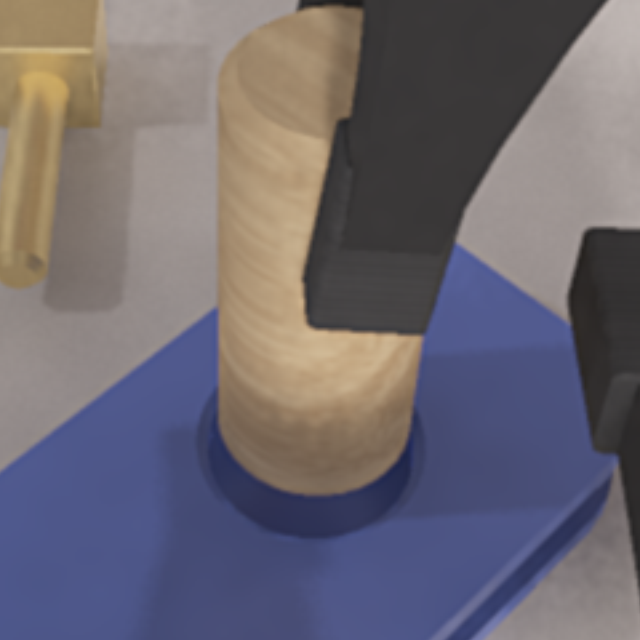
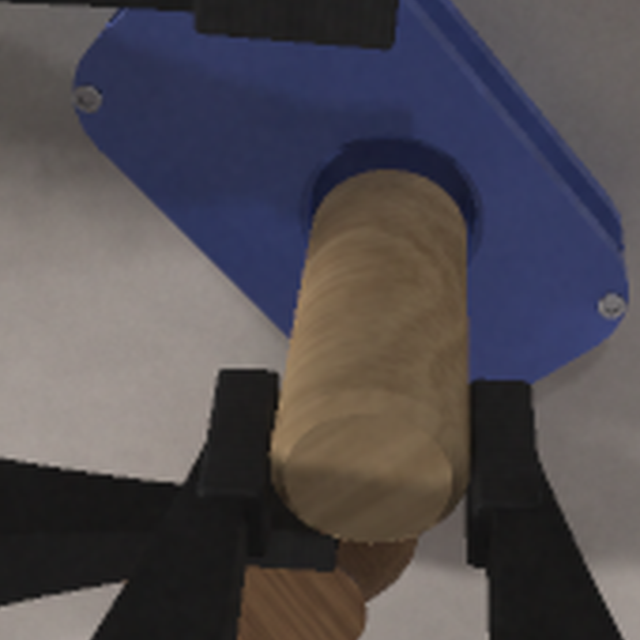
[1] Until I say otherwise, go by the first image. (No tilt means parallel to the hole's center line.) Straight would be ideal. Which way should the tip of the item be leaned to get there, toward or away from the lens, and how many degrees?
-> Away from the lens, 3°

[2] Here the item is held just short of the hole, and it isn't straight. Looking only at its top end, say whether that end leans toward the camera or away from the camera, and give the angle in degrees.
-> Away from the camera, 3°
